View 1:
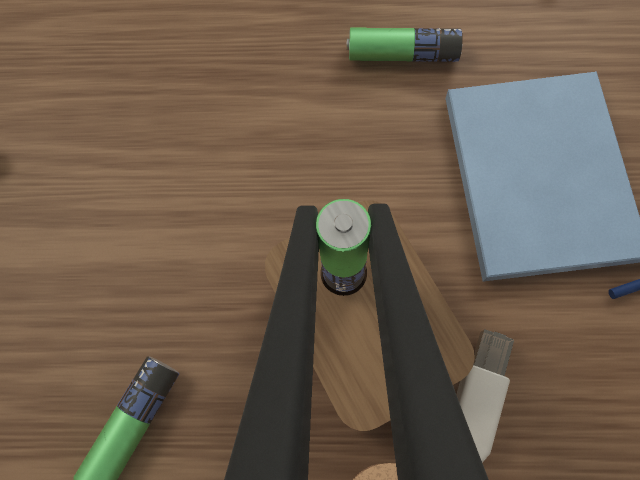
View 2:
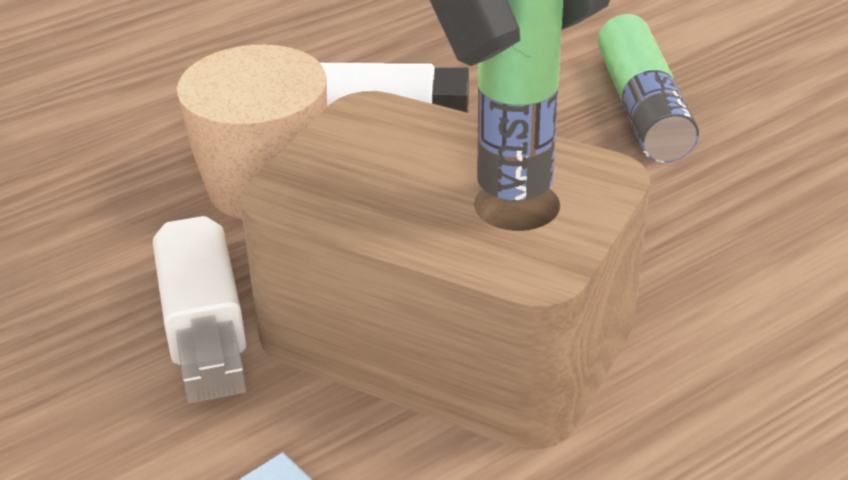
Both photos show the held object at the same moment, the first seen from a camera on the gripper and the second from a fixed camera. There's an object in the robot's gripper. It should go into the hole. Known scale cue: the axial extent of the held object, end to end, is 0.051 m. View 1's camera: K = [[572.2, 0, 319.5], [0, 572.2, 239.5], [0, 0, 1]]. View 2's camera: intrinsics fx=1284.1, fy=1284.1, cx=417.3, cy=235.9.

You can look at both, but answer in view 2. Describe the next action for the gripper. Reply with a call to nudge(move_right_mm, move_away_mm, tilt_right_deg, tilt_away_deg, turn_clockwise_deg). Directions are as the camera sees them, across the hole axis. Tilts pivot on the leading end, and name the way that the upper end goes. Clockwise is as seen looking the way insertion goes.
nudge(0.5, -0.7, 0, 0, 0)
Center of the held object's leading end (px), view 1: (343, 271)
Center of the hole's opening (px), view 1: (343, 272)
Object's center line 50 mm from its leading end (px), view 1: (343, 224)
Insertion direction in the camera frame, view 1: [0.04, 0.29, 0.96]
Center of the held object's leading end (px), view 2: (514, 179)
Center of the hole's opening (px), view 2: (517, 204)
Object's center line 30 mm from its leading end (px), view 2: (519, 39)
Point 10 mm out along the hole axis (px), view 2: (518, 161)
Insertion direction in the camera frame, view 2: [0.03, 0.78, 0.62]
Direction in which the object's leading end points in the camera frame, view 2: [0.02, 0.78, 0.62]
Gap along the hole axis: 5.5 mm
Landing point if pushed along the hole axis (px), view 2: (514, 202)
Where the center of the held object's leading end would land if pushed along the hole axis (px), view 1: (343, 275)
